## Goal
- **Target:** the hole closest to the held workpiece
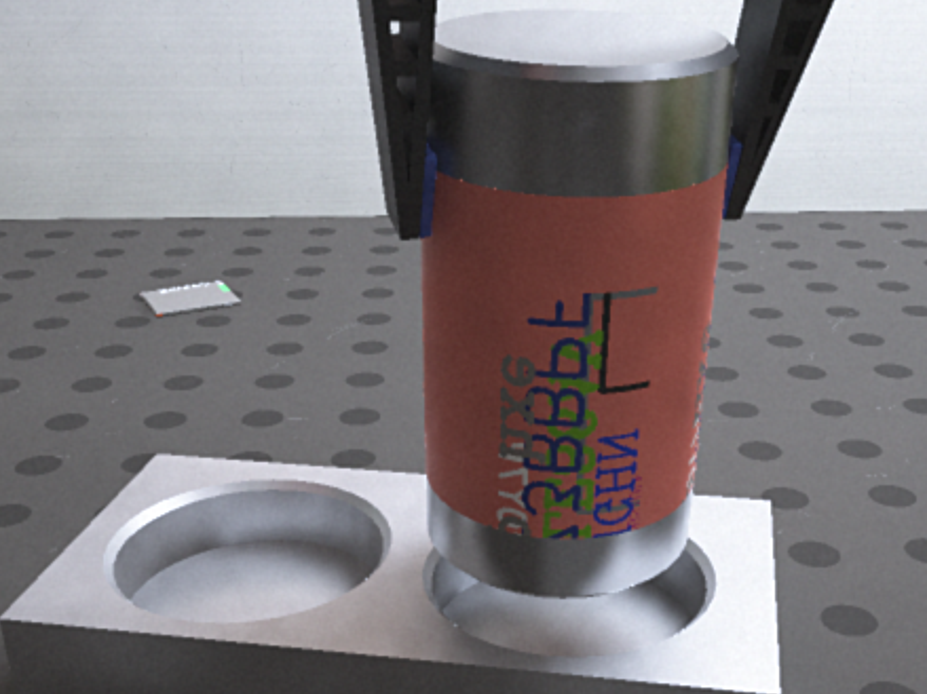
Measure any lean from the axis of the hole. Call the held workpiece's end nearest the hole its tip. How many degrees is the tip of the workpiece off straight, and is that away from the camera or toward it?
3°, away from the camera
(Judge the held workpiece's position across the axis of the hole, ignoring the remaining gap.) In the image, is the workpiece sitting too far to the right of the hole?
No
